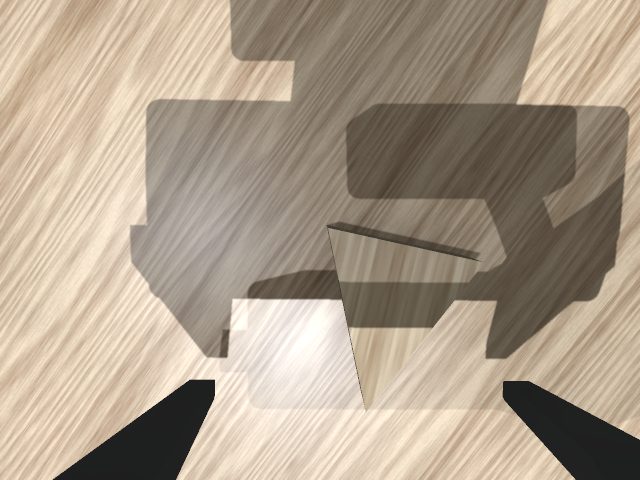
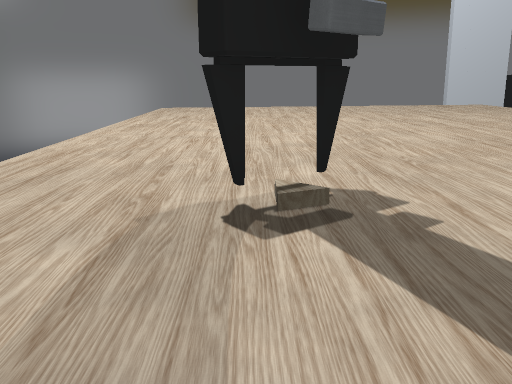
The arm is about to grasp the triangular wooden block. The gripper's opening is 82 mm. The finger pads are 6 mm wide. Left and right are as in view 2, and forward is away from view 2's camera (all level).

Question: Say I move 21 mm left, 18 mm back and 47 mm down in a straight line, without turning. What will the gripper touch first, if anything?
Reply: The table
